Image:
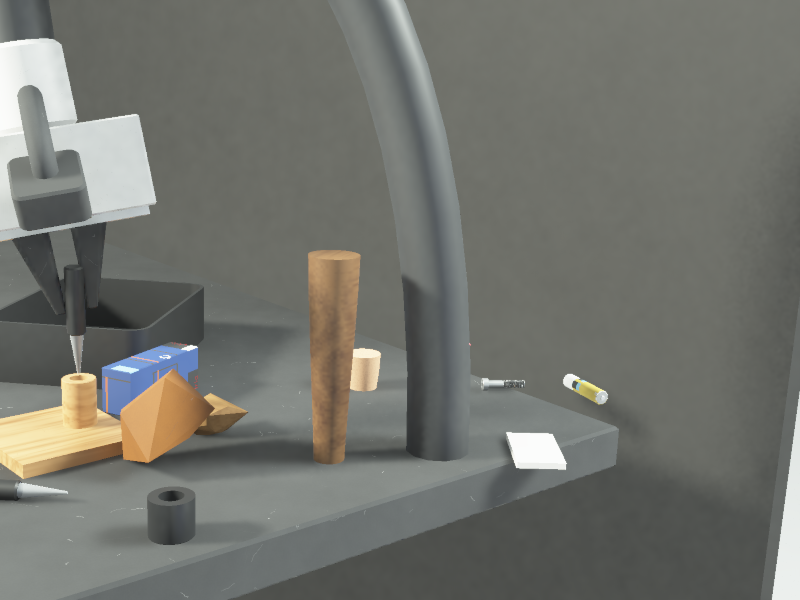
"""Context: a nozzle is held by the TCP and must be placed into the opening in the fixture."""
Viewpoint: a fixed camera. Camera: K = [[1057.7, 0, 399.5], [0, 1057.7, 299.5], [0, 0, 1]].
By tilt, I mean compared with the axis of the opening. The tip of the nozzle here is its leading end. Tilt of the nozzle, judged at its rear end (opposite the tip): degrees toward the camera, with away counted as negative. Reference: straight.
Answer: 4°

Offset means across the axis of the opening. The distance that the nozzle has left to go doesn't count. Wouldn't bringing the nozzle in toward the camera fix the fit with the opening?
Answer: No

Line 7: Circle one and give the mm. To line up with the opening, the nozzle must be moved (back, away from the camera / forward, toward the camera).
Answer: Back, away from the camera, 9 mm
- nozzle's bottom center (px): (78, 373)
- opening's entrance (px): (78, 377)
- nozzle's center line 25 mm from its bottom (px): (76, 335)
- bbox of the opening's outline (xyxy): [69, 375, 88, 380]
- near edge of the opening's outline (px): (78, 380)
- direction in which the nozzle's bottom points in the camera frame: [-0.04, 0.96, 0.29]
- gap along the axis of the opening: 0.006 m
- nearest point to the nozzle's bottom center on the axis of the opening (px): (78, 369)
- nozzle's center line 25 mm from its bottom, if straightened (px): (77, 334)
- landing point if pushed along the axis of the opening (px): (79, 382)
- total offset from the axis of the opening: 0.009 m
